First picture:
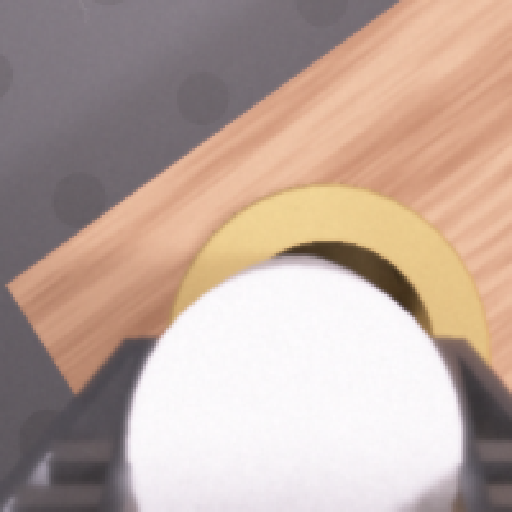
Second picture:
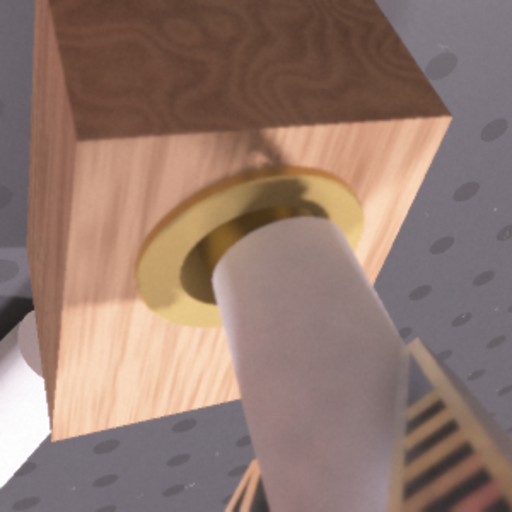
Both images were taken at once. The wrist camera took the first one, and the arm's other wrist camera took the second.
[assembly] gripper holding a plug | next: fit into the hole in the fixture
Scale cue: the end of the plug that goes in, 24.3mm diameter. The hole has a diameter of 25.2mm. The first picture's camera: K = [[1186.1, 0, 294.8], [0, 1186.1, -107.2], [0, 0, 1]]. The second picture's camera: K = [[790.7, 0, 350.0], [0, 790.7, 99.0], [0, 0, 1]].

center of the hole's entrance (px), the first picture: [328, 351]
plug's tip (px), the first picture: [295, 356]
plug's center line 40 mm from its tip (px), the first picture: [295, 429]
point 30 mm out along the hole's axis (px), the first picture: [336, 399]
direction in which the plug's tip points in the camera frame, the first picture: [0.00, 0.23, 0.97]
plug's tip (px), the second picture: [280, 263]
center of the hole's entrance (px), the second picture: [256, 258]
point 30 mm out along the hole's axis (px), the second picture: [319, 430]
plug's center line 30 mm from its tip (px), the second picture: [350, 441]
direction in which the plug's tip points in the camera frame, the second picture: [-0.37, -0.66, 0.65]
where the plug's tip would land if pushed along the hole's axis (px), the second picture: [273, 244]
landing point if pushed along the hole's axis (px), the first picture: [295, 351]
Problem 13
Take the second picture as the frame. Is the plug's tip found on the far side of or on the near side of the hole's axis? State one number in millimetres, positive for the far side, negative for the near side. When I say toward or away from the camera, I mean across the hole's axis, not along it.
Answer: -1.9
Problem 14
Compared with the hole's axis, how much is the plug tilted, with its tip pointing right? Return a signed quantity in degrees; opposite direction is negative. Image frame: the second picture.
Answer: 0
